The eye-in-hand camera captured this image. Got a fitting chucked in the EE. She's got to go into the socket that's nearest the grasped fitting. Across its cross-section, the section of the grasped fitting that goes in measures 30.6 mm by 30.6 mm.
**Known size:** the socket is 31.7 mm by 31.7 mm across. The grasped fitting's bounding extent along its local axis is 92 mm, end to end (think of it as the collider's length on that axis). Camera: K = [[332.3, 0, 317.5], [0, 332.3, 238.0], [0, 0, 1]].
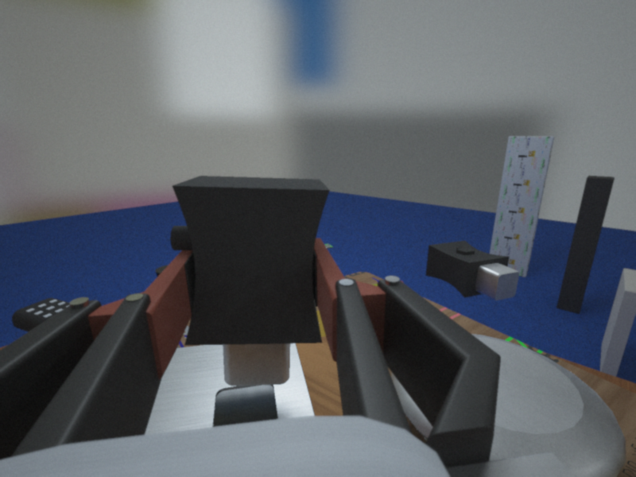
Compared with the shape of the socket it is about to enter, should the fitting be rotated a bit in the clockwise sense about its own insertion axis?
No
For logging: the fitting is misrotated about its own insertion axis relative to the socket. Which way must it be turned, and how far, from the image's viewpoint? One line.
counterclockwise 7 degrees
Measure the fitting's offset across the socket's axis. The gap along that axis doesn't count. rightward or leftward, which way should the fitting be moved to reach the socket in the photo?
leftward
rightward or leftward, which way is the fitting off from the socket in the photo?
rightward
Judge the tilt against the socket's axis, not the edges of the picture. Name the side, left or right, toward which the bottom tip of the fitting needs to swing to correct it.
right
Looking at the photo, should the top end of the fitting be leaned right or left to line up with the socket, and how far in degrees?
Left, 2°
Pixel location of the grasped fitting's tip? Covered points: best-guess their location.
[259, 365]
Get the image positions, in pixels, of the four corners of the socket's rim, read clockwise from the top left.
[216, 389], [273, 380], [279, 424], [211, 436]
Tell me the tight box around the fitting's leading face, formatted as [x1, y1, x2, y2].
[224, 348, 288, 386]
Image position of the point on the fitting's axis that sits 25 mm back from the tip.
[258, 321]
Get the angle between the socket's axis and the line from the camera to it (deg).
48
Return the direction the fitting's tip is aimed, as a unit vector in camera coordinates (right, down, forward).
[-0.04, 0.96, 0.27]
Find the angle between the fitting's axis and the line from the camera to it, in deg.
54
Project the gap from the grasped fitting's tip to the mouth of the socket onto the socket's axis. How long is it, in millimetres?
24 mm
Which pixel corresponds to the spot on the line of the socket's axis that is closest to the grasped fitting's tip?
[243, 367]
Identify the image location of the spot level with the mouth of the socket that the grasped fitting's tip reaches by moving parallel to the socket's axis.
[261, 403]
